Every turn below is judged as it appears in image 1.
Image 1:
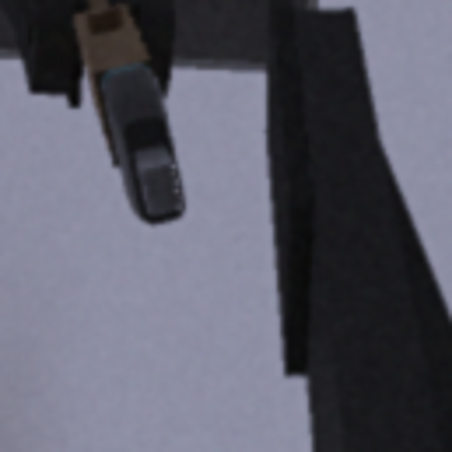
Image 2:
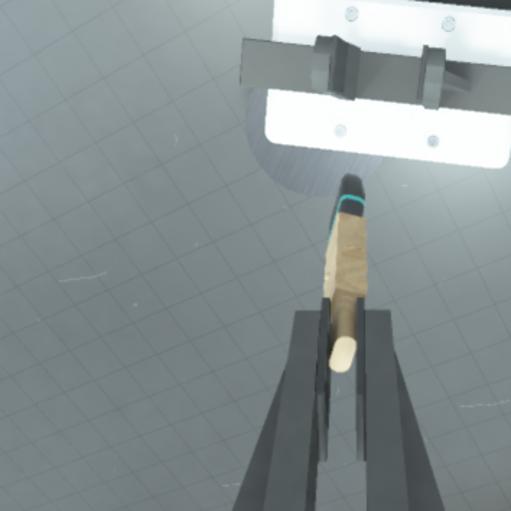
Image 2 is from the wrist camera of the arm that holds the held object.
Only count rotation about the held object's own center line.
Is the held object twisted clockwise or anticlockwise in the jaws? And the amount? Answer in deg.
16° anticlockwise
